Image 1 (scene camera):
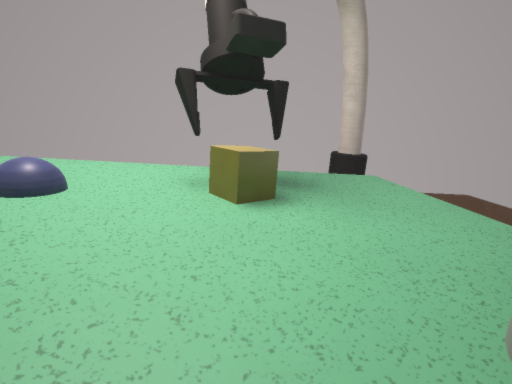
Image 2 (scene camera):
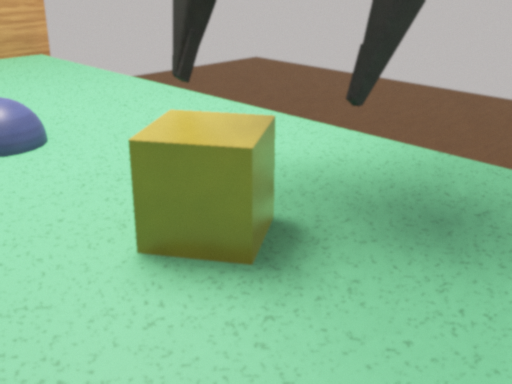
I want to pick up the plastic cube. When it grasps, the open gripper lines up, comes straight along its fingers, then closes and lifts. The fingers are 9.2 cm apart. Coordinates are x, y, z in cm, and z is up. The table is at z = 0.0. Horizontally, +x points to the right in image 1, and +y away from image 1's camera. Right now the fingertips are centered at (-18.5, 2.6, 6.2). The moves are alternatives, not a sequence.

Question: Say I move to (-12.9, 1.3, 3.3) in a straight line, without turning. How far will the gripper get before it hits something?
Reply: About 2.8 cm

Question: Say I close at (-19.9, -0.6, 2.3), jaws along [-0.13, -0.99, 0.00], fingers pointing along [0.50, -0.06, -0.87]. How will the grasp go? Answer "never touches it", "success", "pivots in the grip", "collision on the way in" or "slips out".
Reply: slips out

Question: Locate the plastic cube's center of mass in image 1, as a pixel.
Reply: (243, 172)

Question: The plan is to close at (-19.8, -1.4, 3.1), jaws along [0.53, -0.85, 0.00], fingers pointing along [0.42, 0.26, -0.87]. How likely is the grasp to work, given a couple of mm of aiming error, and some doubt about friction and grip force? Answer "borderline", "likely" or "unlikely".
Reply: likely

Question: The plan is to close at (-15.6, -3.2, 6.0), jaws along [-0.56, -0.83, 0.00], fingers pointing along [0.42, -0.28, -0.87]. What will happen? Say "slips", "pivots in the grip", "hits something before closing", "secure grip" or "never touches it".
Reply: never touches it

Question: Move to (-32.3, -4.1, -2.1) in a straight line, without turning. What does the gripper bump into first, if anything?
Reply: The plastic cube

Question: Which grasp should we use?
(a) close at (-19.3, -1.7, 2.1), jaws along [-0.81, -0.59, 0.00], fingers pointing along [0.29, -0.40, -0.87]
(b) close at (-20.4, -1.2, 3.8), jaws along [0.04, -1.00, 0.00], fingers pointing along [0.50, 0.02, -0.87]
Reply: (a)

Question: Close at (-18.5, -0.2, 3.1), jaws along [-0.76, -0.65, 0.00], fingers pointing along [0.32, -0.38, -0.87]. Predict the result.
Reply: It's held firmly, and lifts cleanly.

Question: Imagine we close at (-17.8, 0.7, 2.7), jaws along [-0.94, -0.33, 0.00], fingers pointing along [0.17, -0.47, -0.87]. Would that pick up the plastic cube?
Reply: Yes

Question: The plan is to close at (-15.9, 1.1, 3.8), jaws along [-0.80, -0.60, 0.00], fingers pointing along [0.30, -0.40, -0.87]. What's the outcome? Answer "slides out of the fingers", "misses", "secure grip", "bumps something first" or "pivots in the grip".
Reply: bumps something first

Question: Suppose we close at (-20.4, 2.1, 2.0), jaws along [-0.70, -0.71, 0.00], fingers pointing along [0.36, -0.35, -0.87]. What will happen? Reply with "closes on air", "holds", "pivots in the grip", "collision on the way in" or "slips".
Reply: closes on air

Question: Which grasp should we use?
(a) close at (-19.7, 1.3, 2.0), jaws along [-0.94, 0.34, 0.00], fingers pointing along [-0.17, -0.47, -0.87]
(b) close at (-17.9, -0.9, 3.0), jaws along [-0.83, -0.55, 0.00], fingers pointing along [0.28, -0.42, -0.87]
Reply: (b)
